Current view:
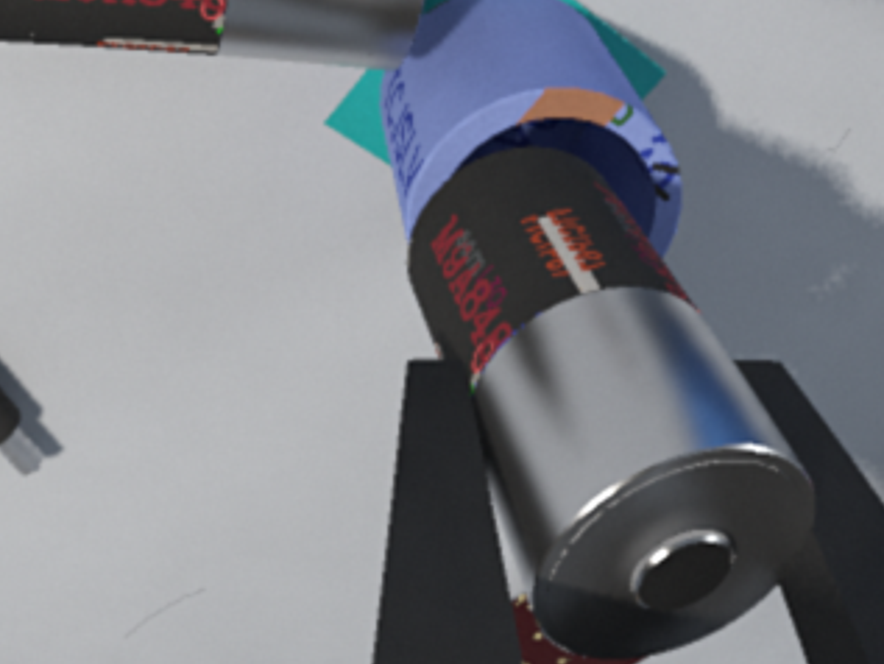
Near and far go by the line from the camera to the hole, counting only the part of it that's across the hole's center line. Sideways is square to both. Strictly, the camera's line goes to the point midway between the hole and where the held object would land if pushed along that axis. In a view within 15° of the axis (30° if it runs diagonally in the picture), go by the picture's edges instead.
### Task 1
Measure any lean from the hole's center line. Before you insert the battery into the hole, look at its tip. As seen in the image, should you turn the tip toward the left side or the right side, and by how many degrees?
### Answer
The right side, 6.1 degrees
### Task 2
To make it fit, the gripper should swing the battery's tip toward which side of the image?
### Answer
Right
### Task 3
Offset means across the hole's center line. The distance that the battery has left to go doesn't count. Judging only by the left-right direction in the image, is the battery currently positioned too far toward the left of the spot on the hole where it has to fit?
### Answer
Yes
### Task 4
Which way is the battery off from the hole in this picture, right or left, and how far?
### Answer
Left, 4.8 mm
